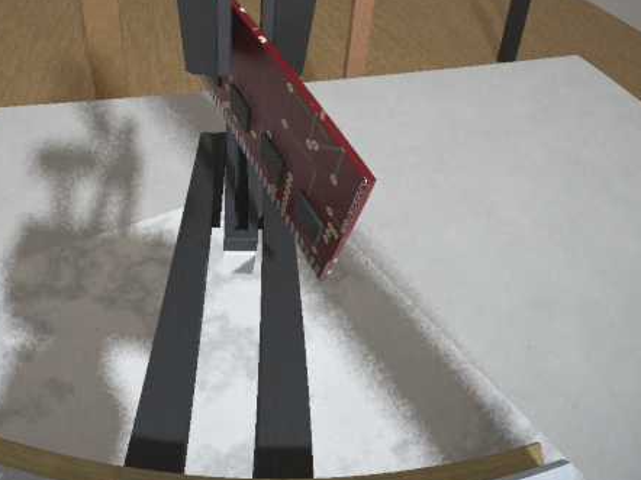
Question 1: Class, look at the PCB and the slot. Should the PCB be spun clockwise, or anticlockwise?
clockwise
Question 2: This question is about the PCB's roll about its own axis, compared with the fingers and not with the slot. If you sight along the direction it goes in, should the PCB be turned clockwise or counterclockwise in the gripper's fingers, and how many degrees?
Clockwise, 28 degrees
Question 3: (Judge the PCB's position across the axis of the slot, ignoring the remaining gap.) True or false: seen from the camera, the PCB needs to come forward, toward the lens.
False
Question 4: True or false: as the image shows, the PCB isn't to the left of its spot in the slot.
True
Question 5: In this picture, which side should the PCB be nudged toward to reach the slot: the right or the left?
It should be nudged toward the left.
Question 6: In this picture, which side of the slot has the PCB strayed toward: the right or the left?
It has strayed toward the right.
